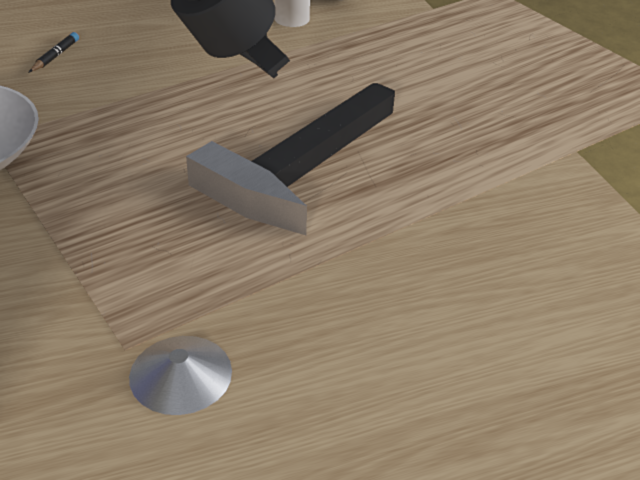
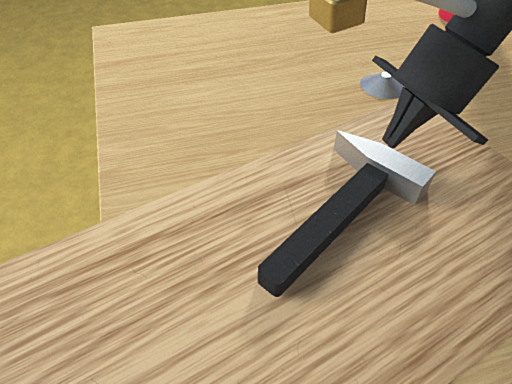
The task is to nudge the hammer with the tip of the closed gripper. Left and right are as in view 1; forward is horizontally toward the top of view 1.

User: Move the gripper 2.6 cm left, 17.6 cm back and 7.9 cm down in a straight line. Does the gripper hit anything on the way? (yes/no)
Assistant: no
